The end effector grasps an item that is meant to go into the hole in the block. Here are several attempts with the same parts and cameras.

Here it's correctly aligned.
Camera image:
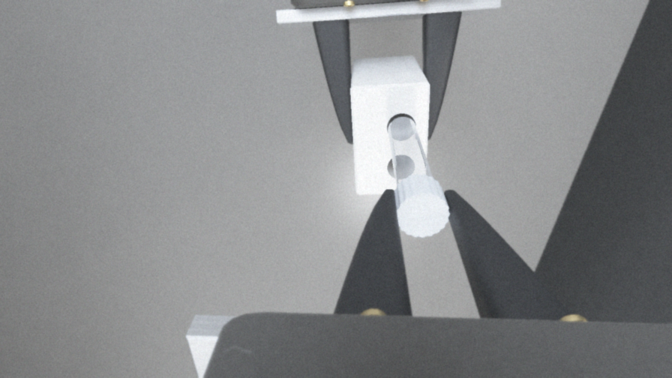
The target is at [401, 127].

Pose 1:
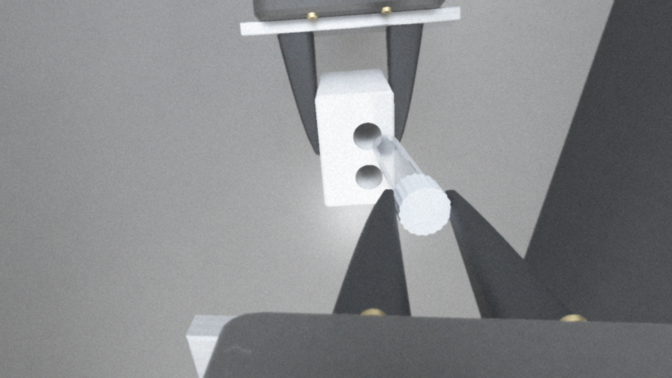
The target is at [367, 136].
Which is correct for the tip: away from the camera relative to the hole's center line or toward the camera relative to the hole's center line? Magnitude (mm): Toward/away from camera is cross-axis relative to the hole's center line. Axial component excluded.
Away, 7.2 mm
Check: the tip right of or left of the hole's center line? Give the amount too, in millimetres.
Right, 7.1 mm
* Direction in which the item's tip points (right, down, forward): [-0.06, -0.38, 0.92]
